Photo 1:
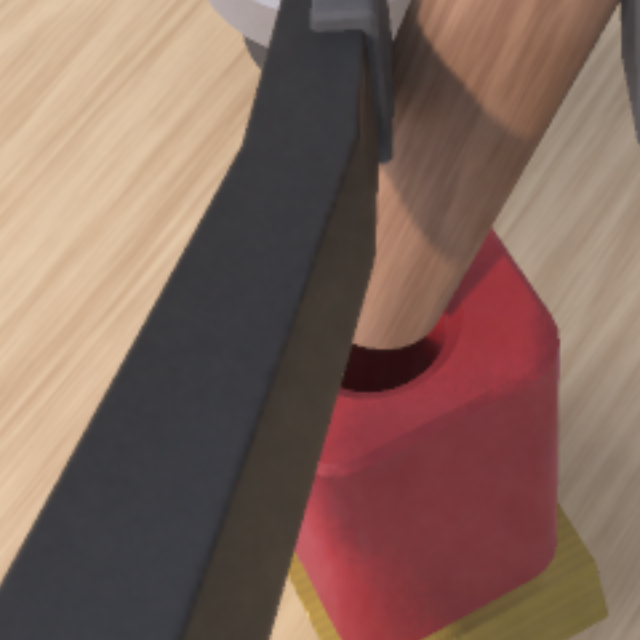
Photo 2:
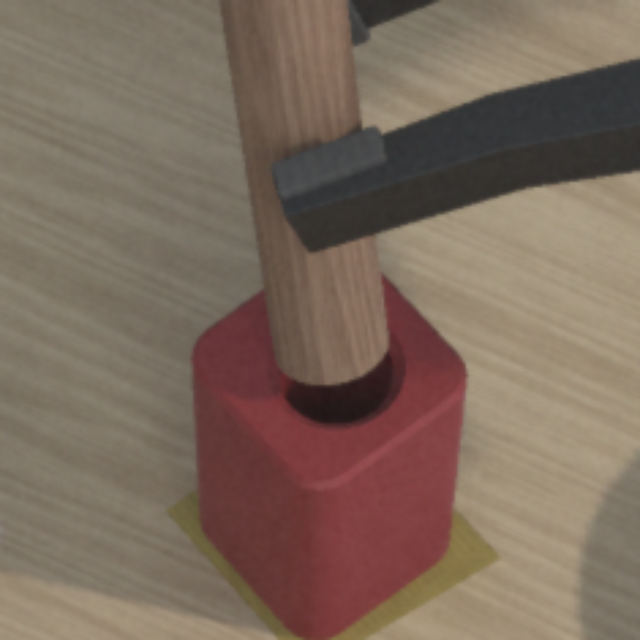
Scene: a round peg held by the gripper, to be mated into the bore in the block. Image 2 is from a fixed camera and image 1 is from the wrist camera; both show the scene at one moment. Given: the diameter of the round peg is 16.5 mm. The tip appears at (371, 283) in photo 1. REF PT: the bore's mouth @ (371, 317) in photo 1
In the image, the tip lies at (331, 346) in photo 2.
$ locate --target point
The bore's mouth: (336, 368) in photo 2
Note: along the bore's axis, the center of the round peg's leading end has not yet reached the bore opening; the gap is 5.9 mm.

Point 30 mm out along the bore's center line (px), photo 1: (343, 155)
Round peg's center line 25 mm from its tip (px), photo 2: (312, 212)
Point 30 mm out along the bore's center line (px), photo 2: (339, 265)
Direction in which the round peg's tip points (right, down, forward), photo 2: [0.24, 0.62, 0.75]
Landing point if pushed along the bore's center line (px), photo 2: (330, 366)
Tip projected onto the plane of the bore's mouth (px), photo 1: (376, 312)
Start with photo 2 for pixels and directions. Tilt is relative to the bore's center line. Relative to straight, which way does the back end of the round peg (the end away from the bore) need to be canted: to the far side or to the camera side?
Camera side
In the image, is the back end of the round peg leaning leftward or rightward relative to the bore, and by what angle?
Leftward, 7°
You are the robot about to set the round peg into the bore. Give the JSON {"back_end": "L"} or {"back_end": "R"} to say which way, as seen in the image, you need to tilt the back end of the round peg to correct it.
{"back_end": "R"}
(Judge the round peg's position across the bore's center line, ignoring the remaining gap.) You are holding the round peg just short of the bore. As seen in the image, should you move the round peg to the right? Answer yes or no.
Yes
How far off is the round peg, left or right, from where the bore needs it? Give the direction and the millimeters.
0.8 mm left
